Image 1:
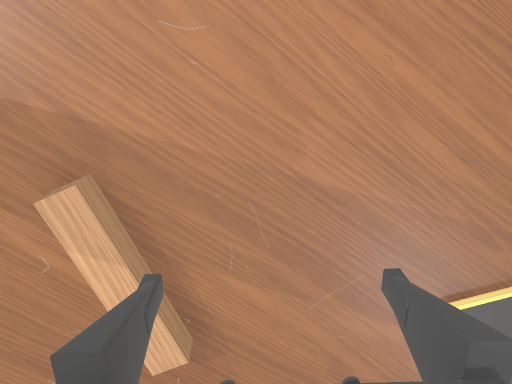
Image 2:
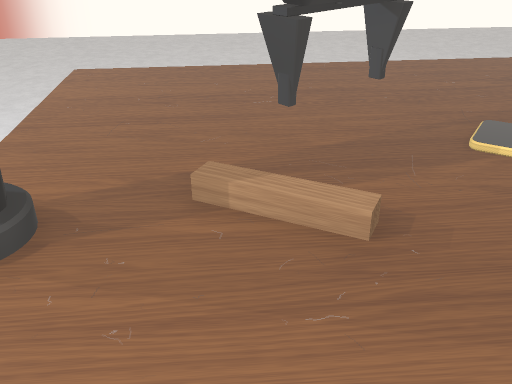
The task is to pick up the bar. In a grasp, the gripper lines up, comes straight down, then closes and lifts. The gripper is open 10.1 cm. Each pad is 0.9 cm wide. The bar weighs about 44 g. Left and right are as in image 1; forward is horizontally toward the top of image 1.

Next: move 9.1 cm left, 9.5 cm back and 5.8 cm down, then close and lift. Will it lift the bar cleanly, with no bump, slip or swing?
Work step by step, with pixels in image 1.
Open fingertips: (61, 355) and (207, 351)
Their height above the table: 0.5 cm
Way in: clear.
The fingers overlap it by 1.6 cm from their tips.
Width at the pads: 2.7 cm
Once gripped, the pads press on it about 5° from head-on.
Weight: about 44 g
Center of mass: (123, 280), 6.5 cm horizontally from the middle of where it's gripped
The pads can hold that.
Answer: Yes.

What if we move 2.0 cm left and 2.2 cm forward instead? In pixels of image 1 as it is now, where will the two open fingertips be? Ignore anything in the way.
(112, 241) and (342, 236)

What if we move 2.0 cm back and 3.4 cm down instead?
(179, 280) and (356, 276)

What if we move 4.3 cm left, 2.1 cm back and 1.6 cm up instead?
(58, 347) and (290, 341)

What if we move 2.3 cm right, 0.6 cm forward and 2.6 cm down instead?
(217, 245) and (409, 241)
